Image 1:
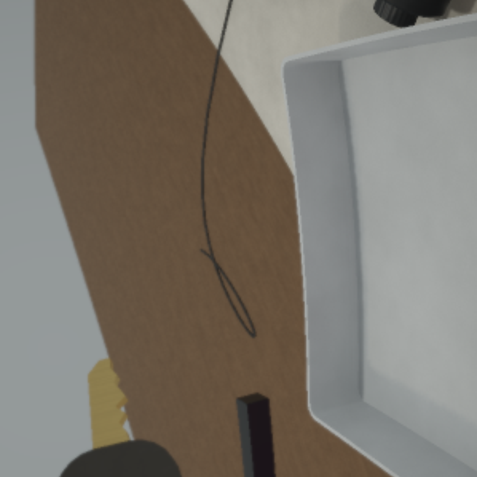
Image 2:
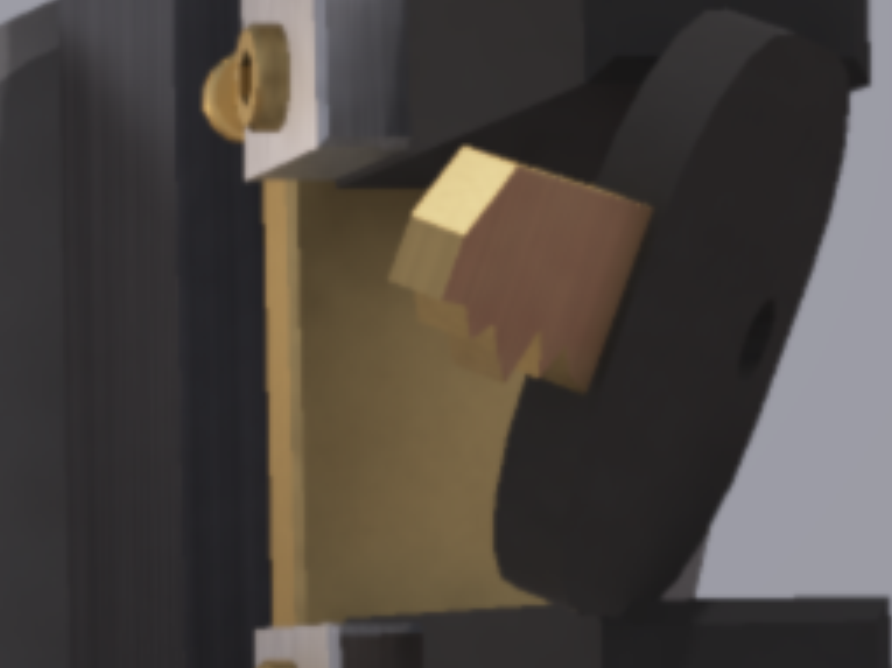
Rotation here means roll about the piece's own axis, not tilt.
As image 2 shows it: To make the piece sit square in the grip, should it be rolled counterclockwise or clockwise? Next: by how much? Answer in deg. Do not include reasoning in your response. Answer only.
22.4 degrees counterclockwise
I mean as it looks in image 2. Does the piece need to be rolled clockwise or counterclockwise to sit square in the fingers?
Counterclockwise
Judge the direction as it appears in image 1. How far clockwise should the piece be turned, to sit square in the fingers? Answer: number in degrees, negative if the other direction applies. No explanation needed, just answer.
22.4
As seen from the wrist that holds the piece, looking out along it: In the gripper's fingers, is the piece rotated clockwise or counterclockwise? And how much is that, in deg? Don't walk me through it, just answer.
22.4 degrees counterclockwise
